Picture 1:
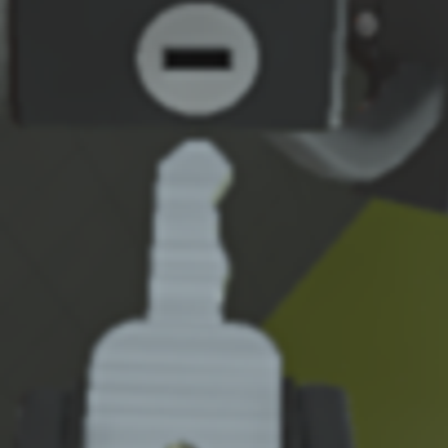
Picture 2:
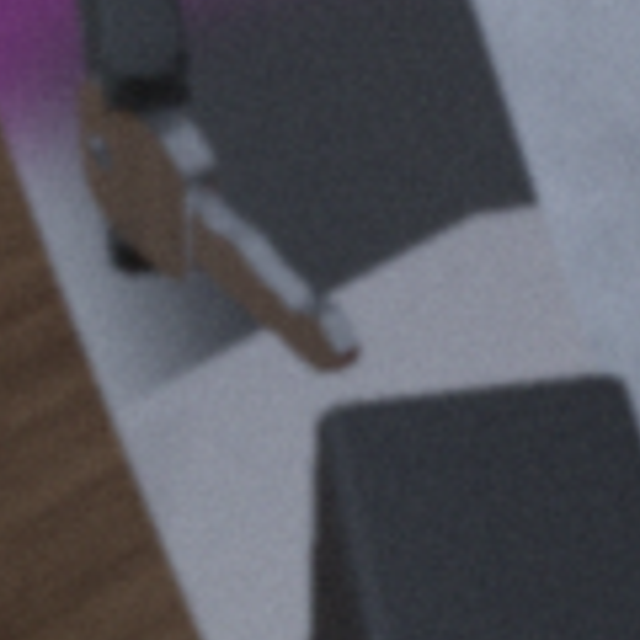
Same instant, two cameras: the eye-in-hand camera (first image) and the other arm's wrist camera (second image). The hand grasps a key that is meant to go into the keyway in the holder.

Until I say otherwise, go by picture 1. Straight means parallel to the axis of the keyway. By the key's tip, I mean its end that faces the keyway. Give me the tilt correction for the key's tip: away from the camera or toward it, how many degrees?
Away from the camera, 31°
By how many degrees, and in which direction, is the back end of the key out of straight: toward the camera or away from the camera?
31°, away from the camera
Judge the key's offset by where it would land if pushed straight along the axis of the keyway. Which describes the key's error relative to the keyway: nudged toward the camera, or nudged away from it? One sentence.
It's nudged away from the camera.
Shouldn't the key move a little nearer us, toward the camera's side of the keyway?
Yes
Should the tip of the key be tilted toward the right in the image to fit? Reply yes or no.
no
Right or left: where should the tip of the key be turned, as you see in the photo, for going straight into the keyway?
left
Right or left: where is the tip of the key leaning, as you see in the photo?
right
